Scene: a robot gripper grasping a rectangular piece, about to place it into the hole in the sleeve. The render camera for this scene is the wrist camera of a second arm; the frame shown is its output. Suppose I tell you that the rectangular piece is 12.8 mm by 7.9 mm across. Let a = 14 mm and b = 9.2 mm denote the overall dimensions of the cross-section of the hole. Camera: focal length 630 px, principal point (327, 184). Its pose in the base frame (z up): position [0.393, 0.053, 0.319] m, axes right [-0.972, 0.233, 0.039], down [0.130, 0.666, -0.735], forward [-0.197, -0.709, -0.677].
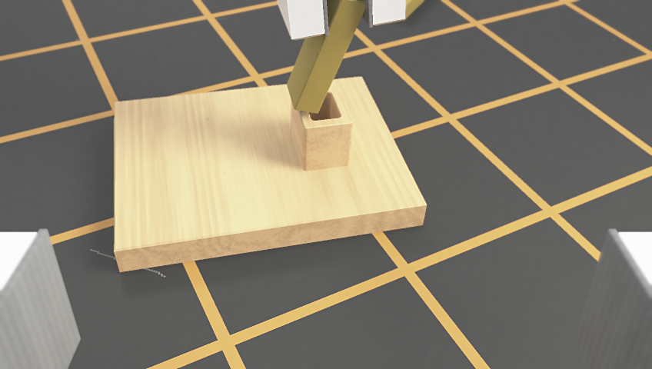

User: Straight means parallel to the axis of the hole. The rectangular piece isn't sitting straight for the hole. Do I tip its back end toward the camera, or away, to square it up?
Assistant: Toward

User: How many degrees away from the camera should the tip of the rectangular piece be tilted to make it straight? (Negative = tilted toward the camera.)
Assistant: 2°

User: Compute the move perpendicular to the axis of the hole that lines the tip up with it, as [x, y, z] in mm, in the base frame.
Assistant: [-6.3, -0.3, 0.0]

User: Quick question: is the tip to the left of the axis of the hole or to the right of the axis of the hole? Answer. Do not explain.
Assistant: left

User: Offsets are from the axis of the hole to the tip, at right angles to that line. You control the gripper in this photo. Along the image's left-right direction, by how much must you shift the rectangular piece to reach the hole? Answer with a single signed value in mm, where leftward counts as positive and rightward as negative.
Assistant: -6.1 mm

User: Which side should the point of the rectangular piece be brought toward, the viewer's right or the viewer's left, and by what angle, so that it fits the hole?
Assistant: The viewer's right, 19°

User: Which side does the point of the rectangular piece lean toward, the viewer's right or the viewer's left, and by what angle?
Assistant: The viewer's left, 19°

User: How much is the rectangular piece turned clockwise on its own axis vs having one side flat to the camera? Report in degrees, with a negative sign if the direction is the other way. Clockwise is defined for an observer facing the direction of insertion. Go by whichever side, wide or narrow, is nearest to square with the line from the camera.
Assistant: -25

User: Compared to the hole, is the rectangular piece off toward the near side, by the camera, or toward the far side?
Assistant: Toward the near side, 1.7 mm.

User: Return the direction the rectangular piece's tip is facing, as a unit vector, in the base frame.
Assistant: [0.32, -0.05, -0.95]

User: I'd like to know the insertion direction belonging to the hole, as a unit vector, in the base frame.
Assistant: [0.00, 0.00, -1.00]
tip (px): (301, 99)
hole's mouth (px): (321, 105)
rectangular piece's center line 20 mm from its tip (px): (325, 44)
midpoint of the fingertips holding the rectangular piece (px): (339, 14)
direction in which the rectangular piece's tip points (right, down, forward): [-0.36, 0.71, 0.61]
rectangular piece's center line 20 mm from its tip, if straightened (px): (302, 40)
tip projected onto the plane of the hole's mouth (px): (301, 108)
